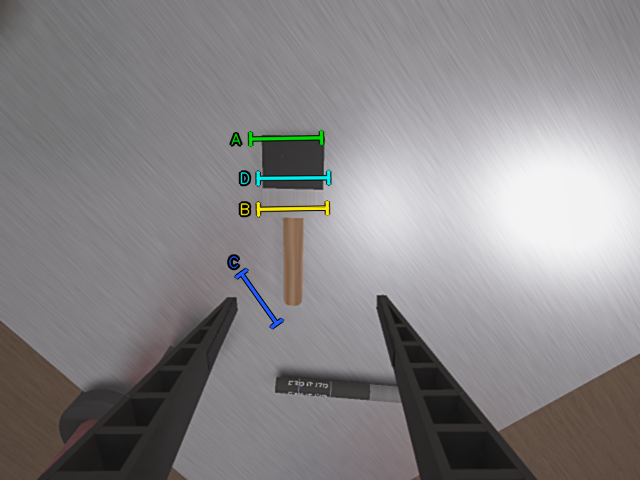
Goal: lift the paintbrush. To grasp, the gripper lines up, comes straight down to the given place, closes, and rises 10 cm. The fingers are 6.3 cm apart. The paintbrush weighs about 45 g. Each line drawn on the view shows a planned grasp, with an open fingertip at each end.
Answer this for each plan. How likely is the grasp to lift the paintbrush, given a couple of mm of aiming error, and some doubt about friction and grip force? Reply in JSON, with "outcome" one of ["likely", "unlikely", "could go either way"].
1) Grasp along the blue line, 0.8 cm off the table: {"outcome": "unlikely"}
